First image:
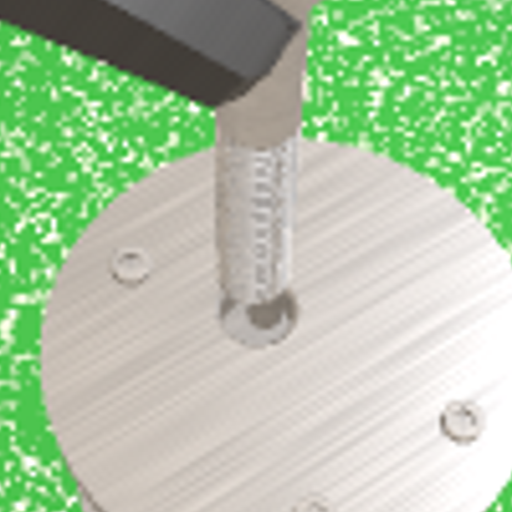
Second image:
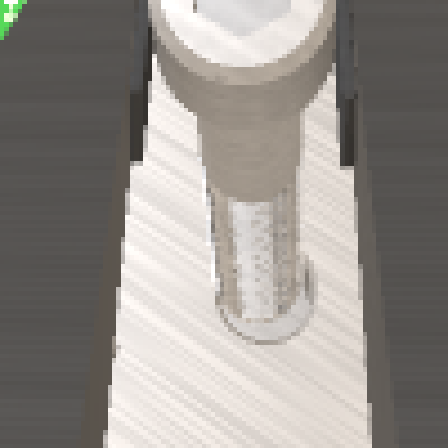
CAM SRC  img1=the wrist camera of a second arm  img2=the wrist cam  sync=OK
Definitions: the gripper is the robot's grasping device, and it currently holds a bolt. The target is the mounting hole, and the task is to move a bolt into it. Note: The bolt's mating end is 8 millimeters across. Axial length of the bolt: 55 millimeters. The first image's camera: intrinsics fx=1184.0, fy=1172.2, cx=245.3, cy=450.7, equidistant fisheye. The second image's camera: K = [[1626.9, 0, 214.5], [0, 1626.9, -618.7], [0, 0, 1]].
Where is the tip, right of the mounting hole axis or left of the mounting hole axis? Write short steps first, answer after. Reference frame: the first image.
Tip at (252, 275), mounting hole at (256, 309)
Gap along the axis ≈ 5.7 mm
Pushed straight in, it lands at (251, 299)
Its miss has a component of 5.7 px left
Scale that way ≈ 8.9 px/mm
Offset = 5.7 / 8.9 = 0.6 mm
Answer: left

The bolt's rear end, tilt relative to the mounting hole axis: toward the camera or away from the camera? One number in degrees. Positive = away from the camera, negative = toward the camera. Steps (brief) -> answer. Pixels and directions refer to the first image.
Tip at (252, 275)
30 mm back along its center line: (258, 100)
If it were straight, that would be at (261, 110)
The difference has a component of 9.9 px away from the camera
At about 9.0 px/mm, that's 9.9 / 9.0 = 1.1 mm
Its rear end leans asin(1.1 / 30) = 2° that way, so its tip points toward the camera
Answer: 2

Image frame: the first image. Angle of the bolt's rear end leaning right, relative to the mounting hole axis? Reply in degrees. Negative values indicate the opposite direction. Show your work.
Tip at (252, 275)
30 mm back along its center line: (258, 100)
If it were straight, that would be at (261, 110)
The difference has a component of 3.4 px left
At about 11.59 px/mm, that's 3.4 / 11.59 = 0.3 mm
Its rear end leans asin(0.3 / 30) = 1° that way, so its tip points right
Answer: -1

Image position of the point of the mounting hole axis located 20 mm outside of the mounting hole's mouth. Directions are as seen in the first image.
(262, 216)

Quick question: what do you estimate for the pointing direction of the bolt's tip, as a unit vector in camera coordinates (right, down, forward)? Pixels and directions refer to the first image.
[-0.01, 0.38, 0.92]

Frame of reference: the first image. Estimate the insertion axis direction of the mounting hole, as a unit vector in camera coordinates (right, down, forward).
[-0.02, 0.35, 0.94]

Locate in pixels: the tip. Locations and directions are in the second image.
(257, 276)

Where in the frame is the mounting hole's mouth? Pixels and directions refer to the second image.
(265, 287)

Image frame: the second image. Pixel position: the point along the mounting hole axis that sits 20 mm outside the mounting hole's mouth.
(269, 199)

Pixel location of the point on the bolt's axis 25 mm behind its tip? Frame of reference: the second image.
(251, 165)

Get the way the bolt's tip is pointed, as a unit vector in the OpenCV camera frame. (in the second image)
[0.04, 0.72, 0.69]

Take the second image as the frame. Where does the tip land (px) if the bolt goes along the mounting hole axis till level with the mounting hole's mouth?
(256, 300)
